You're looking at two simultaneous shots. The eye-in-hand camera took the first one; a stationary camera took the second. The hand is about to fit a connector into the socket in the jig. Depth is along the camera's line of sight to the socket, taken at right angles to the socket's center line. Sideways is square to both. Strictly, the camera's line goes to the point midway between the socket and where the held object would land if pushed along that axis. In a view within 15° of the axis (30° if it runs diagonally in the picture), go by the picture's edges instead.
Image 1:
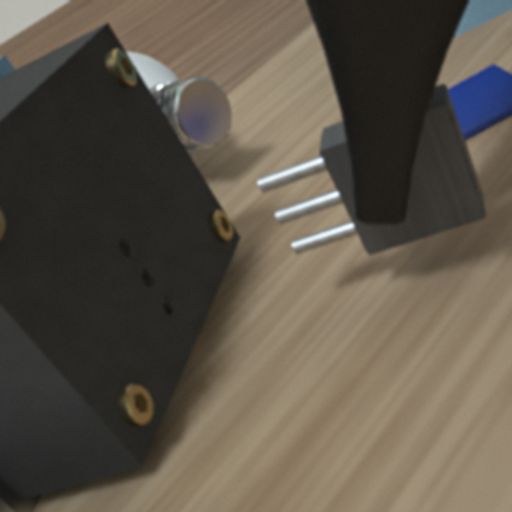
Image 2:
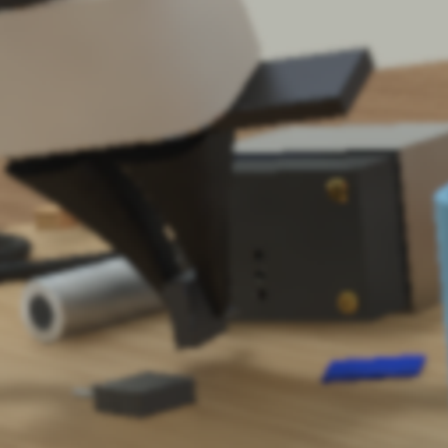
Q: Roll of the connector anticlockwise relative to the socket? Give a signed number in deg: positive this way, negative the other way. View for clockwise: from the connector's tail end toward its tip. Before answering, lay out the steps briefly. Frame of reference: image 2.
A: Across its tip, its midline runs from (225, 266) to (234, 313)
Matched to the socket, that would run from (227, 266) to (233, 313)
So it's rolled about 4° anticlockwise
So: 4
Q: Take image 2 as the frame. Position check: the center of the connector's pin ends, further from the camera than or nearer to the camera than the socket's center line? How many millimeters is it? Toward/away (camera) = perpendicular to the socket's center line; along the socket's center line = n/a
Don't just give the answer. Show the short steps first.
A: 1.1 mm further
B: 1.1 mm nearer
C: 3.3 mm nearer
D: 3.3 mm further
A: Image 2: tip at (230, 290), socket at (259, 275)
Image 1: tip at (278, 217), socket at (148, 277)
Let g be the gap along the axis, d the offset away from image 2's camera, and s the offset downward in image 2
s ≈ 0.8 mm
In image 2 it looks 8.0 mm out along the axis: 0.53 g + 0.85 d = 8.0
In image 1 it looks 18.9 mm out along the axis: 0.85 g - 0.4 d + 0.35 s = 18.9
Solving: g = 20.4 mm, d = -3.3 mm
So: C
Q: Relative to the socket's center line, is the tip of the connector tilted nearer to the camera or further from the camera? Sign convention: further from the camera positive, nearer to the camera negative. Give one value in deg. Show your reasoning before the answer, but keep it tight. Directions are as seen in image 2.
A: Tip at (230, 290)
20 mm back along its center line: (192, 310)
If it were straight, that would be at (188, 306)
The difference has a component of 2.5 px nearer to the camera
At about 3.52 px/mm, that's 2.5 / 3.52 = 0.7 mm
Its tail end leans asin(0.7 / 20) = 2° that way, so its tip points further from the camera
So: 2
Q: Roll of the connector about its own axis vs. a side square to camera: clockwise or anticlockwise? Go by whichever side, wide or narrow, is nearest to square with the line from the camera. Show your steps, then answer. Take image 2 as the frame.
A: Across its tip, its midline runs from (225, 266) to (234, 313)
Square to the camera, that would run from (218, 268) to (241, 311)
So it's rolled about 20° clockwise
So: clockwise
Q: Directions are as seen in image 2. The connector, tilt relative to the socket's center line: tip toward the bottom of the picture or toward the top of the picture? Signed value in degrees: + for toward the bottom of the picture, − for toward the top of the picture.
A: -4
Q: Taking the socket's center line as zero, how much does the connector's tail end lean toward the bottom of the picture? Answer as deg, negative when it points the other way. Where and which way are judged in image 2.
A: 4
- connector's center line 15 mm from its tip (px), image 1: (382, 181)
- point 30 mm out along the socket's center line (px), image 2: (198, 298)
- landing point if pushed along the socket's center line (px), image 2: (270, 274)
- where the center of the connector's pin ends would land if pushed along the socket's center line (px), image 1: (154, 264)
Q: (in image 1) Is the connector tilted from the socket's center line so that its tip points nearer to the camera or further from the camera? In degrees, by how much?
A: 4 deg nearer
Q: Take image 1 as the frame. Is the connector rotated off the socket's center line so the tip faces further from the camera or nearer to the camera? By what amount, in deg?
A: 4 deg nearer
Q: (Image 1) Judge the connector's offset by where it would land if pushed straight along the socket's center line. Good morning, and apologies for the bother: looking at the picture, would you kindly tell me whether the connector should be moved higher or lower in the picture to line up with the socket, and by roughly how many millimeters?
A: Lower, by 1.5 mm
